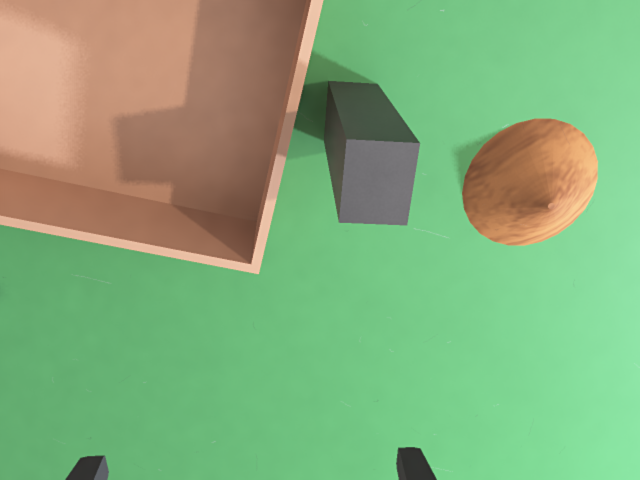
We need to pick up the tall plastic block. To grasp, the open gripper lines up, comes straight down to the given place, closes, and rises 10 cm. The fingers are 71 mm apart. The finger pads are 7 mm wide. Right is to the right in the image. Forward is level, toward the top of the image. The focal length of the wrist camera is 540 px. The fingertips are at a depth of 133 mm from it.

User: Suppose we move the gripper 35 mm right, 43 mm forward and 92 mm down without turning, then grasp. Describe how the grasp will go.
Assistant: It's held firmly, and lifts cleanly.

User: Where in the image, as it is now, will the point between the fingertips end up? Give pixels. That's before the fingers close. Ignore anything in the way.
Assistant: (359, 165)

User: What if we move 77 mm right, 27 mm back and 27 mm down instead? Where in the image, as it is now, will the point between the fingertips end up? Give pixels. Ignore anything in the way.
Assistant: (506, 441)

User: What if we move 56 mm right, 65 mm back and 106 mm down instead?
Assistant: (391, 369)

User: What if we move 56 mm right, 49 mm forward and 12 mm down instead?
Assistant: (490, 256)
